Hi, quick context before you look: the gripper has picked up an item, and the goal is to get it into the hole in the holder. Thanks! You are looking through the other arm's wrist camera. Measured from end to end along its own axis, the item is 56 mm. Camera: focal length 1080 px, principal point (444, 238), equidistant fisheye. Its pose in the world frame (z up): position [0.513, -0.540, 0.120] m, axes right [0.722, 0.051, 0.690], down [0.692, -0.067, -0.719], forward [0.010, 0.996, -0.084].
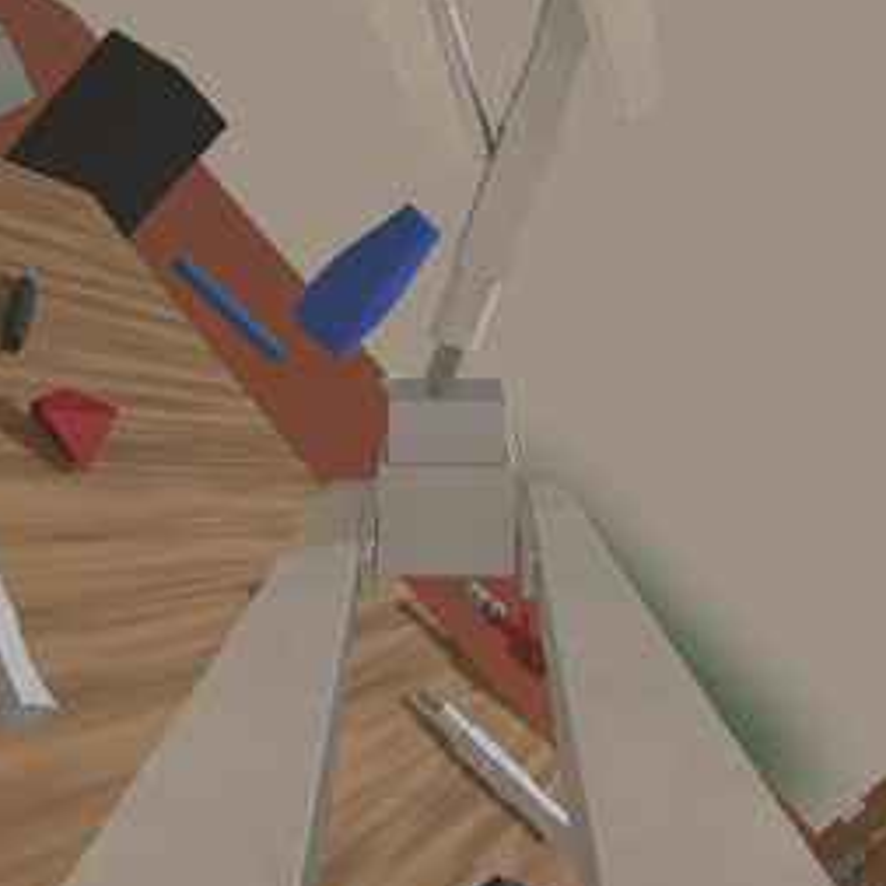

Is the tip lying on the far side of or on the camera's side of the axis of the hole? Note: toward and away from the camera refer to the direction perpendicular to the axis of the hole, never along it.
camera's side
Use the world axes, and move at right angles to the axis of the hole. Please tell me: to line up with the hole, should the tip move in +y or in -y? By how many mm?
Can't tell exactly from this view: probably between 4.0 mm +y and 14.0 mm +y. I'd look again from closer, or from another side.
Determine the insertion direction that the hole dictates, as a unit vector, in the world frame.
[0.69, 0.00, -0.72]
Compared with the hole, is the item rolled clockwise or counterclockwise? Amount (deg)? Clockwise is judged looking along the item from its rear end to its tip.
Can't tell exactly from this view: probably between 15.0 deg clockwise and 42.0 deg counterclockwise. A closer look or another angle would help.
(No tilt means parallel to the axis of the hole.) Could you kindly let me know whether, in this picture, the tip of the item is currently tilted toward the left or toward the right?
The tip is tilted toward the left.
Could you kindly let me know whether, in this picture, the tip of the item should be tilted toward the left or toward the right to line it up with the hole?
The tip should be tilted toward the right.
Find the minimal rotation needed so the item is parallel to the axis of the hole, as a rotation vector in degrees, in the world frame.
[4, -20, 3]
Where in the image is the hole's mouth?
(446, 389)
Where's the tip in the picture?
(432, 395)
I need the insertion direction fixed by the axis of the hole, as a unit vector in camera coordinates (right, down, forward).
[0.00, 1.00, 0.07]
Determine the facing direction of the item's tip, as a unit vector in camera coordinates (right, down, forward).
[-0.34, 0.94, 0.00]
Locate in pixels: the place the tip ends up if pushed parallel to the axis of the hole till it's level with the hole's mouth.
(432, 400)
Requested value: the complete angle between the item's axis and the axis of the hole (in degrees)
20.3 deg
